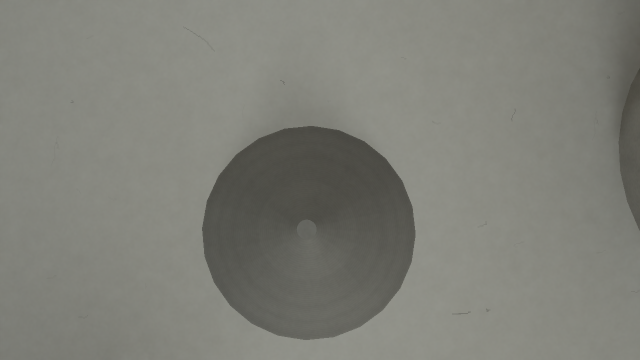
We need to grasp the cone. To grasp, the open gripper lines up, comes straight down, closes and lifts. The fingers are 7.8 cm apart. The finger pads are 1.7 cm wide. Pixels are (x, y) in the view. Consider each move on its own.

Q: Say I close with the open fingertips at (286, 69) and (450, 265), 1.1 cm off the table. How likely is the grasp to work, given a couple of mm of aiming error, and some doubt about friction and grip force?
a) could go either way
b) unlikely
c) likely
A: b

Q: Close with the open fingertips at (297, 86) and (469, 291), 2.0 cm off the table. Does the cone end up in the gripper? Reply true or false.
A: false
